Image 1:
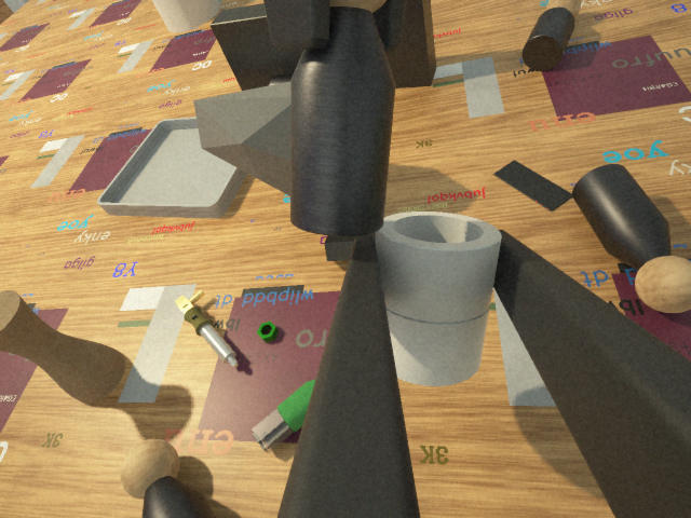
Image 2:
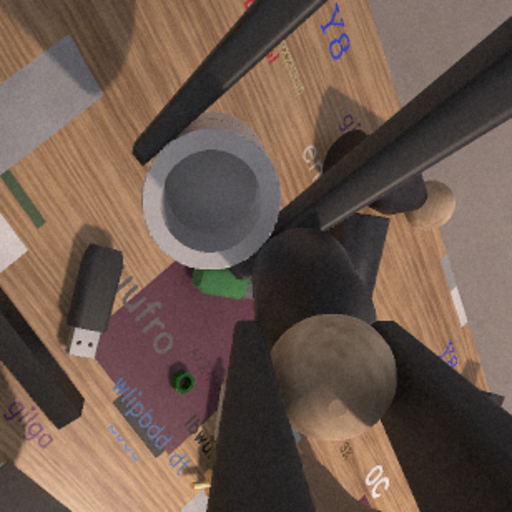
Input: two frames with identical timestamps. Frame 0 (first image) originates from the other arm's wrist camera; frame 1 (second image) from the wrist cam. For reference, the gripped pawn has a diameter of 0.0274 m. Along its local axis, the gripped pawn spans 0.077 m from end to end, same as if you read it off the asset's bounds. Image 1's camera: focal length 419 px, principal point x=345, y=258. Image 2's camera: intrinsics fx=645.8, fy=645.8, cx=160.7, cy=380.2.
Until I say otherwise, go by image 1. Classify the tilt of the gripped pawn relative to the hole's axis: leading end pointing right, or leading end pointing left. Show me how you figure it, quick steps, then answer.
Leading end at x=336, y=222
50 mm back along its center line: x=346, y=32
If it were straight, that would be at x=338, y=31
The difference has a component of 7.1 px right
At about 3.94 px/mm, that's 7.1 / 3.94 = 1.8 mm
Its tail end leans asin(1.8 / 50) = 2° that way, so its leading end points left
Answer: left

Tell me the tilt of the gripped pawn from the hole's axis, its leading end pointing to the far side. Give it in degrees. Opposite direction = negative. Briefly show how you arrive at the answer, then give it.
Leading end at x=336, y=222
50 mm back along its center line: x=346, y=32
If it were straight, that would be at x=338, y=31
The difference has a component of 0.8 px to the far side
At about 0.68 px/mm, that's 0.8 / 0.68 = 1.2 mm
Its tail end leans asin(1.2 / 50) = 1° that way, so its leading end points to the near side
Answer: -1

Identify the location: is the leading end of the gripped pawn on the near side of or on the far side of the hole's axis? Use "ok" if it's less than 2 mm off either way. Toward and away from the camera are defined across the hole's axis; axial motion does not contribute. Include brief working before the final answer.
Image 1: leading end at x=336, y=222, hole at x=437, y=227
Image 2: leading end at x=300, y=275, hole at x=210, y=203
Let g be the gap along the axis, d the offset away from image 1's camera, and s the offset to the right in image 1
s ≈ -30.5 mm
In image 1 it looks -0.8 mm out along the axis: 0.95 g + 0.3 d + 0.04 s = -0.8
In image 2 it looks 25.2 mm across the axis (right is positive): -0.85 d - 0.53 s = 25.2
Solving: g = 3.8 mm, d = -10.6 mm
Answer: near side

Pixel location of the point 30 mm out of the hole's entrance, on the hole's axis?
x=447, y=128

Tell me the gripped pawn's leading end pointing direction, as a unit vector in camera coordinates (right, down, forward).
[-0.05, 0.93, 0.36]

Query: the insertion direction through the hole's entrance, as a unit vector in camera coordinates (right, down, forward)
[-0.01, 0.93, 0.38]

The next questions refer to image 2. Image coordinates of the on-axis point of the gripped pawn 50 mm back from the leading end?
x=320, y=345

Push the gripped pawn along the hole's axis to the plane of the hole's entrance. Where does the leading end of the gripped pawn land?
x=299, y=271

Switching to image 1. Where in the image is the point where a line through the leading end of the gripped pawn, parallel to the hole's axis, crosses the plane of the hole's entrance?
x=336, y=233
